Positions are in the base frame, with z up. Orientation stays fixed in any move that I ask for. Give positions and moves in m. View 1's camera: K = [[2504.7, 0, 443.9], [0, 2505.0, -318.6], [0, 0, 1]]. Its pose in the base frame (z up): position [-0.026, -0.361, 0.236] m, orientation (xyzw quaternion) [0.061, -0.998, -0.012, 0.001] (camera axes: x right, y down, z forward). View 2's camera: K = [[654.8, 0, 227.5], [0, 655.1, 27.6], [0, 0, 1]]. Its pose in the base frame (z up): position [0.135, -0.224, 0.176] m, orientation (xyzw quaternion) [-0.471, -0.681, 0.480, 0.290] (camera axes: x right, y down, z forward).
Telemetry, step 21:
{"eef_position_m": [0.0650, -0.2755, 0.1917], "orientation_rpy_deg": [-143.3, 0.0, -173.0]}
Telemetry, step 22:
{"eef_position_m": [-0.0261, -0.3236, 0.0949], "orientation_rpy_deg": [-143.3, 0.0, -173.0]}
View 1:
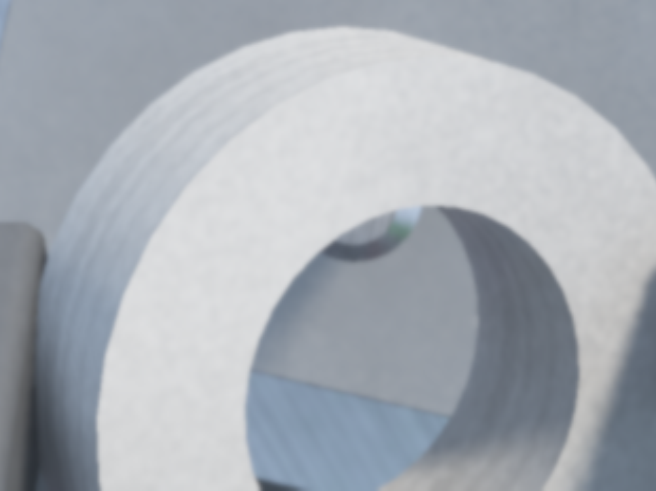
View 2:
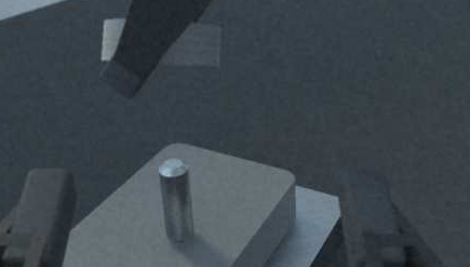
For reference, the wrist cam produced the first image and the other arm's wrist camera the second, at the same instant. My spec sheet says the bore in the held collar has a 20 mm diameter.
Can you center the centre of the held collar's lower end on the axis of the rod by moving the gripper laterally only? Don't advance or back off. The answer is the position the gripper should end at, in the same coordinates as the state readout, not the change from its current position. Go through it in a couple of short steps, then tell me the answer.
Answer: Now at [-0.0261, -0.3236, 0.0949]
Move by [-0.0004, 0.0004, 0.0000]
x: -0.0261 - 0.0004 = -0.0265
y: -0.3236 + 0.0004 = -0.3232
z: 0.0949 + 0.0000 = 0.0949
Answer: [-0.0265, -0.3232, 0.0949]

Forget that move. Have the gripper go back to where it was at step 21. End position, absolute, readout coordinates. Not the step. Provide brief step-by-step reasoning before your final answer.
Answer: Now at [-0.0261, -0.3236, 0.0949]
Move by [0.0911, 0.0481, 0.0968]
x: -0.0261 + 0.0911 = 0.0650
y: -0.3236 + 0.0481 = -0.2755
z: 0.0949 + 0.0968 = 0.1917
Answer: [0.0650, -0.2755, 0.1917]

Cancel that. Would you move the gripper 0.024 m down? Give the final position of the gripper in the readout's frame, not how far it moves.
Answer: [-0.0261, -0.3236, 0.0709]
